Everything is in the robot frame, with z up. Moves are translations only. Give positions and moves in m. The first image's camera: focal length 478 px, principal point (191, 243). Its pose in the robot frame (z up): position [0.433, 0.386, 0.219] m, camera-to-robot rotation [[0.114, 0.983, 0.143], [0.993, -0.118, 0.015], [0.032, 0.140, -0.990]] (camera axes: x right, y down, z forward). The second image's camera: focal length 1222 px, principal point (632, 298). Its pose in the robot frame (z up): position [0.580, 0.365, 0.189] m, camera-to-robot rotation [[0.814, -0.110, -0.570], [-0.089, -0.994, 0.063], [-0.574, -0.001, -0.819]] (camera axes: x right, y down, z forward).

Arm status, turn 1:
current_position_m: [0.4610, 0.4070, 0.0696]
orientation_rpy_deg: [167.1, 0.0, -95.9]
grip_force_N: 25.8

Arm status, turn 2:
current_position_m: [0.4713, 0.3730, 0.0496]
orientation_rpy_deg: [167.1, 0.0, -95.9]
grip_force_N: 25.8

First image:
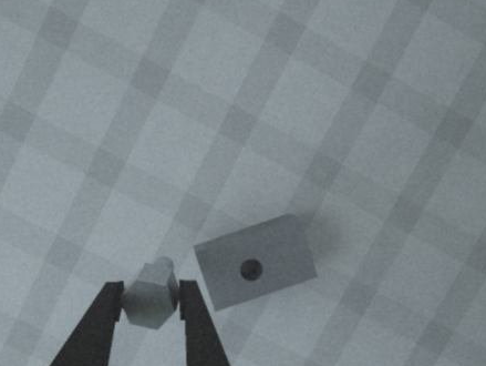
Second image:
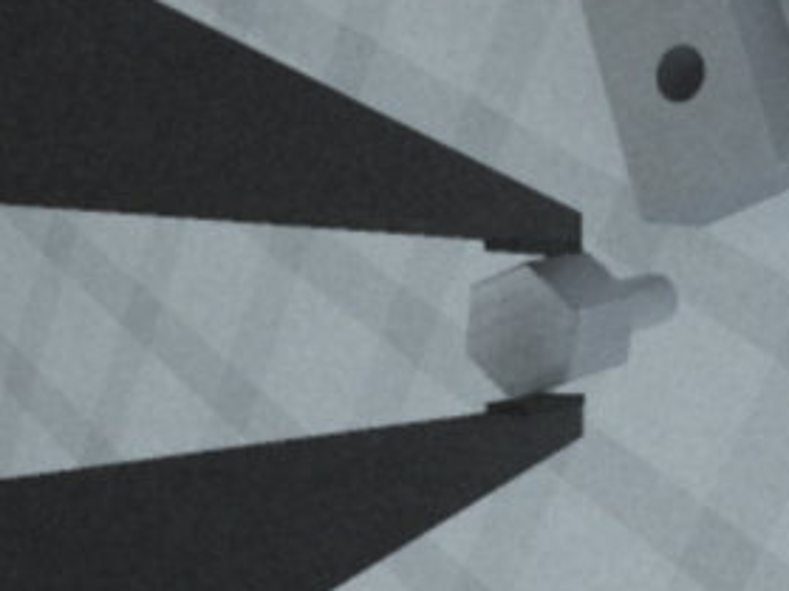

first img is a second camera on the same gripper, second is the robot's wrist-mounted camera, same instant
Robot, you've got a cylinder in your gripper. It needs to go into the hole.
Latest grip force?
25.8 N
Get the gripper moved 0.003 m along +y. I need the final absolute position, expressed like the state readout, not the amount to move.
[0.4713, 0.3760, 0.0496]
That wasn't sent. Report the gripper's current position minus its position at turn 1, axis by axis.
[0.0103, -0.0340, -0.0200]
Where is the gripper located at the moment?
[0.4713, 0.3730, 0.0496]
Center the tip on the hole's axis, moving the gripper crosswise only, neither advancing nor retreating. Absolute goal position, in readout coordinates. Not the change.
[0.4781, 0.4096, 0.0496]
